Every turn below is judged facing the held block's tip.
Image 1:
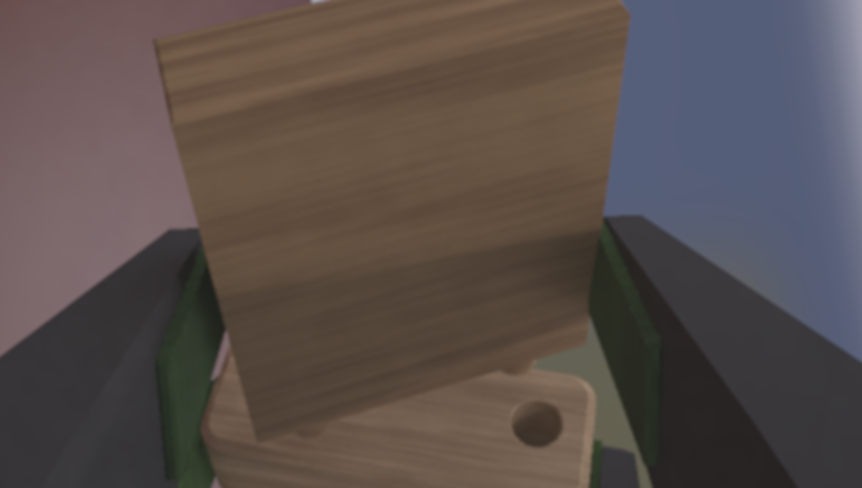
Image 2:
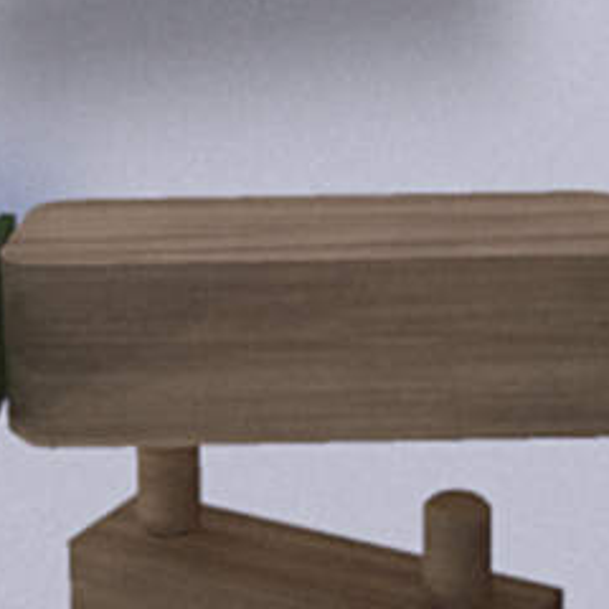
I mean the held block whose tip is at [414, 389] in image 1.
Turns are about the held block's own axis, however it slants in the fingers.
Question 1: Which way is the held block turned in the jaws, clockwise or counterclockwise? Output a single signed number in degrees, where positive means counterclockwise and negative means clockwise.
-16

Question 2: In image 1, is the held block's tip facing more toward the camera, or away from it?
Away
